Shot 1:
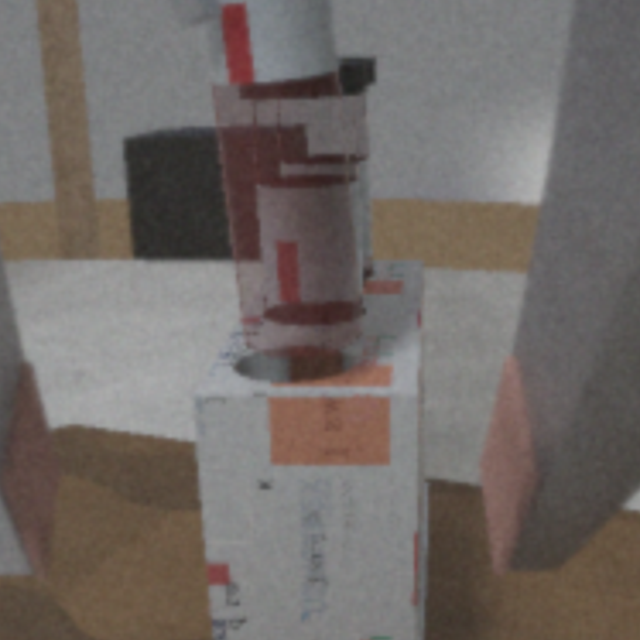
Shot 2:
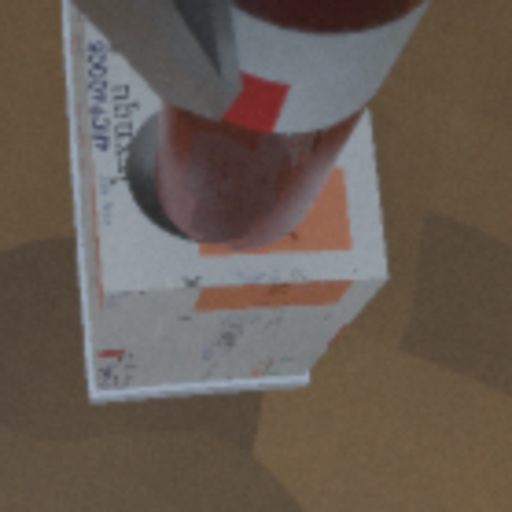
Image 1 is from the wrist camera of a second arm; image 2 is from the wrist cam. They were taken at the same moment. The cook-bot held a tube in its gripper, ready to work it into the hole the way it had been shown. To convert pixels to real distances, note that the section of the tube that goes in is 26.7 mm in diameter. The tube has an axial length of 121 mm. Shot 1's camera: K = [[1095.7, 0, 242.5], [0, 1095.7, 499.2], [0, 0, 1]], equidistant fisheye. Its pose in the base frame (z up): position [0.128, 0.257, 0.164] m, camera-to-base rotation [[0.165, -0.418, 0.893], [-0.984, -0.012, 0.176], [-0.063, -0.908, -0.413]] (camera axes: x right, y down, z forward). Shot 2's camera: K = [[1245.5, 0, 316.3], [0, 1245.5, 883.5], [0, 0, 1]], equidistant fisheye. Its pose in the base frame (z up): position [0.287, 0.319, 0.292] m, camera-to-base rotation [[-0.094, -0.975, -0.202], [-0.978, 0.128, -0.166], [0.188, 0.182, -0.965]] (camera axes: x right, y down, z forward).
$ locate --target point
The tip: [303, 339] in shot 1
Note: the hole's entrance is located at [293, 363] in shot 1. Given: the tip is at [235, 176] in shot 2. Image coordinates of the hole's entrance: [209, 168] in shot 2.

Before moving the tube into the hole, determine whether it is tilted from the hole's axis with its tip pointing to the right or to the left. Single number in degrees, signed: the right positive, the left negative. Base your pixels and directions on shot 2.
1
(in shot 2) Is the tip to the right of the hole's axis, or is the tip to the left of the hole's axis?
Right
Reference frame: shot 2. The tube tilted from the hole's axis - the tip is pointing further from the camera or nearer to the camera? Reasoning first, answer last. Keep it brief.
If it were straight, the tube would be seen about 23° from end-on
It's seen about 18° from end-on
Its back end leans 23 - 18 = 5° nearer to the camera, so its tip points further from the camera
Answer: Further
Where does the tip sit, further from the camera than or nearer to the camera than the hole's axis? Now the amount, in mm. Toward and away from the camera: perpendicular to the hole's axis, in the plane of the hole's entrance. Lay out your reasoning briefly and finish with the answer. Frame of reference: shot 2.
Shot 2: tip at [235, 176], hole at [209, 168]
Shot 1: tip at [303, 339], hole at [293, 363]
Let g be the gap along the axis, d the offset away from shot 2's camera, and s the offset to the right in shot 2
s ≈ 4.6 mm
In shot 2 it looks -0.1 mm out along the axis: 0.39 g + 0.92 d - 0.02 s = -0.1
In shot 1 it looks 5.4 mm out along the axis: 0.95 g + 0.26 d - 0.14 s = 5.4
Solving: g = 7.2 mm, d = -3.1 mm
Answer: 3.1 mm nearer
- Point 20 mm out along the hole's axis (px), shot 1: [289, 279]
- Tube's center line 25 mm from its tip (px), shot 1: [292, 232]
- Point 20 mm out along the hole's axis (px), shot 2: [223, 122]
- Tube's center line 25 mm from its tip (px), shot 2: [251, 126]
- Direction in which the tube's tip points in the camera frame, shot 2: [-0.15, -0.26, 0.95]
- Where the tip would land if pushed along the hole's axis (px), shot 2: [230, 191]
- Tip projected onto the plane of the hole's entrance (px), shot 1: [305, 369]
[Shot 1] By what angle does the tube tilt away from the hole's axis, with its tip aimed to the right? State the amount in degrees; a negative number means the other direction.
3
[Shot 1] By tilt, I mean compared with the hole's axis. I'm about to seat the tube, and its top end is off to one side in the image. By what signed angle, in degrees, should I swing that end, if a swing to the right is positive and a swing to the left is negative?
3°
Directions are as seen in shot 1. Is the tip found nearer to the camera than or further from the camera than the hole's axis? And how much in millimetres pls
4.9 mm nearer
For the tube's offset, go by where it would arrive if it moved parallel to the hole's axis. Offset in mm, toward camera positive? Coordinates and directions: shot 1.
4.9 mm
